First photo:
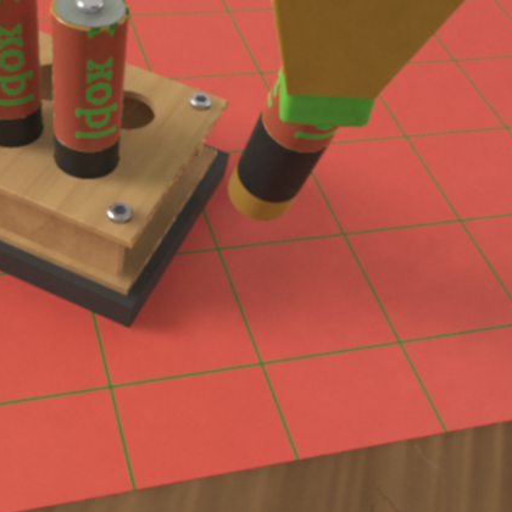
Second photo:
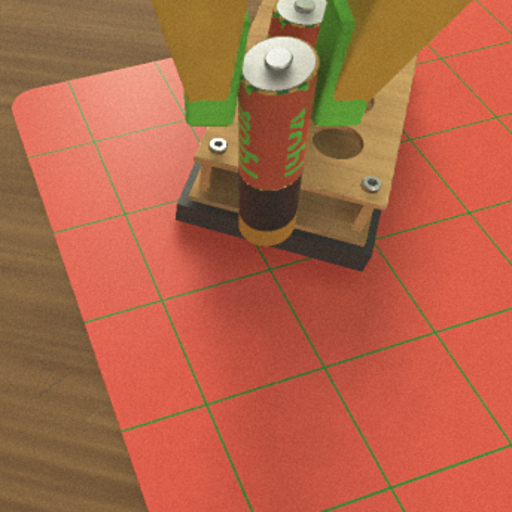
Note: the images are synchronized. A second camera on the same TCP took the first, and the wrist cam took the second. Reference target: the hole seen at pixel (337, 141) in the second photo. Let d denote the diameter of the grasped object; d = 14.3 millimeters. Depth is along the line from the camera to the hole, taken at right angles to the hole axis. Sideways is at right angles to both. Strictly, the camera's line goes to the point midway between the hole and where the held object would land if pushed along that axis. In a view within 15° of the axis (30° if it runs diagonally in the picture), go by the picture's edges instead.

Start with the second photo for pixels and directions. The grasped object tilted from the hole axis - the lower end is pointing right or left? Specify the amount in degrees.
right, 7 deg
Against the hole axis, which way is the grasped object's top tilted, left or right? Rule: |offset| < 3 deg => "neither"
left
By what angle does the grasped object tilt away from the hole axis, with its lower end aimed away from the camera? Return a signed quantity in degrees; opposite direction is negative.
9
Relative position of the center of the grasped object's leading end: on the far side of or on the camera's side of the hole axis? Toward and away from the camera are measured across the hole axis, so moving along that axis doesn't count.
camera's side
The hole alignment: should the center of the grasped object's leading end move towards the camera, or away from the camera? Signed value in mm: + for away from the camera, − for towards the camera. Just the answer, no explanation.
39
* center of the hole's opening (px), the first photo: (125, 109)
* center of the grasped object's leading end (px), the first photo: (259, 194)
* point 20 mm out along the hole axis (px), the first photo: (131, 30)
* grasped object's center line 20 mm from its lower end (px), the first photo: (292, 132)
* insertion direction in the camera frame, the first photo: [-0.09, 0.54, 0.83]
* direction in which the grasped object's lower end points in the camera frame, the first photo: [-0.16, 0.37, 0.91]
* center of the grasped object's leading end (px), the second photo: (266, 223)
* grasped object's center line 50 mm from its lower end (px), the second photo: (278, 63)
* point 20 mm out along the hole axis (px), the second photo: (363, 79)
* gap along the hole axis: 1 mm
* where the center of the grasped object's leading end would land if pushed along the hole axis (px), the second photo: (265, 227)
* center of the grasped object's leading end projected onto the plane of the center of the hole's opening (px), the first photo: (257, 199)
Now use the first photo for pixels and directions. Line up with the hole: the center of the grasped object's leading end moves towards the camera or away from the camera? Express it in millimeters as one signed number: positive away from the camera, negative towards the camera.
23
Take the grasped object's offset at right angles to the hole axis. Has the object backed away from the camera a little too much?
No
